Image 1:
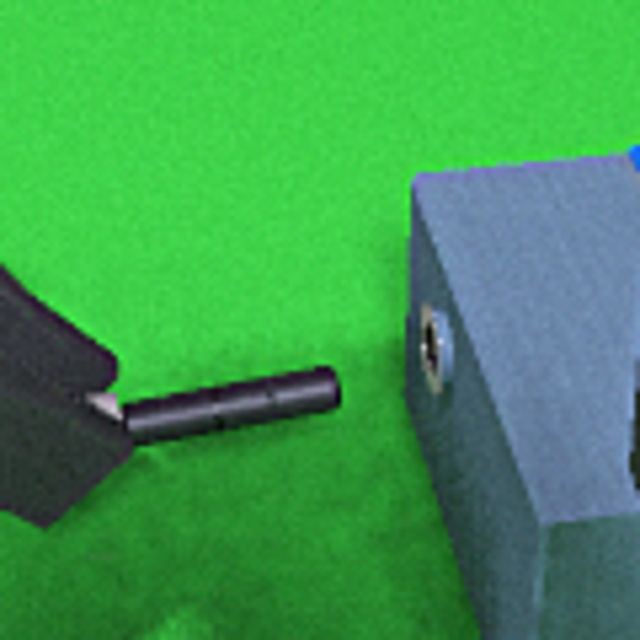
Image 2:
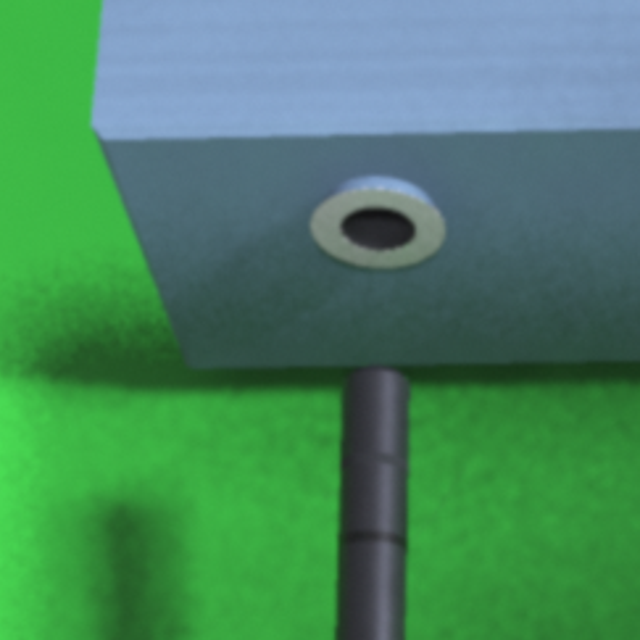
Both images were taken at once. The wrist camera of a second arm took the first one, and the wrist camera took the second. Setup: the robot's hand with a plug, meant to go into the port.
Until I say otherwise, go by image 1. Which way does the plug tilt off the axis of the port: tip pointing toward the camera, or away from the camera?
toward
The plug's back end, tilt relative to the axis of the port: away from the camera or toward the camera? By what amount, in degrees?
away, 3.6 degrees
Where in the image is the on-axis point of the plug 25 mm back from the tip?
[158, 419]
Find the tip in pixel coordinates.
[338, 386]
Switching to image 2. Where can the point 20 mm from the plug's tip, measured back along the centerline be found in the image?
[371, 579]
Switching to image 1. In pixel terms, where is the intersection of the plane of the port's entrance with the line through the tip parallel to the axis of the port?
[428, 376]
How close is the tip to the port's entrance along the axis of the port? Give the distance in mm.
13 mm
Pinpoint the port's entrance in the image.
[430, 349]
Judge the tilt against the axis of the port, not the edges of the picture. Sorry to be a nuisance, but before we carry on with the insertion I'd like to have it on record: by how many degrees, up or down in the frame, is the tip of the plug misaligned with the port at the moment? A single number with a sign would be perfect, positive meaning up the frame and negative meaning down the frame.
+4.0°
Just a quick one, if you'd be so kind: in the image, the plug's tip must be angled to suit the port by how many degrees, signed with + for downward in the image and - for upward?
+4.0°
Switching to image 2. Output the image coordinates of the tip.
[376, 375]
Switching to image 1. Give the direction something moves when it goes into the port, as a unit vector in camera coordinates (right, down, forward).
[0.99, -0.11, 0.10]
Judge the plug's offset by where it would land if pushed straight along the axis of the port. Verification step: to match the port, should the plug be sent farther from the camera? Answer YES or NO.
NO
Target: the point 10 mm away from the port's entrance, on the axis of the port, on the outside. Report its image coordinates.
[358, 357]
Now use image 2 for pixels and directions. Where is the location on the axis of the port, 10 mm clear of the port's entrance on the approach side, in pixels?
[375, 322]
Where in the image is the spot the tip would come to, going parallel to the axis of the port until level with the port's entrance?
[380, 260]
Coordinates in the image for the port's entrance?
[378, 228]
